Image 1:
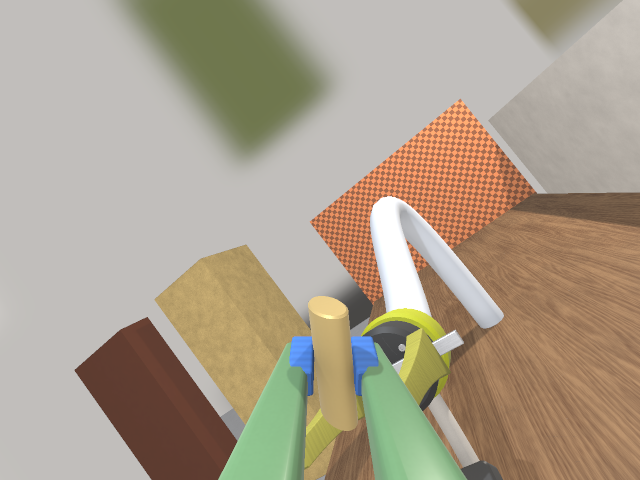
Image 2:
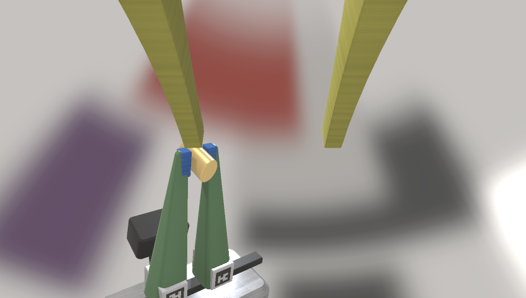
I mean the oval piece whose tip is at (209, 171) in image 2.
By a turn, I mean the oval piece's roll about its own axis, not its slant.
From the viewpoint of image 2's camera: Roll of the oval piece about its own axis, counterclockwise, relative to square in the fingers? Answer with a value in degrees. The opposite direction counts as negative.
-30
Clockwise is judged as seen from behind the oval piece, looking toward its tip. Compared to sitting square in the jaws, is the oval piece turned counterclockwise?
yes
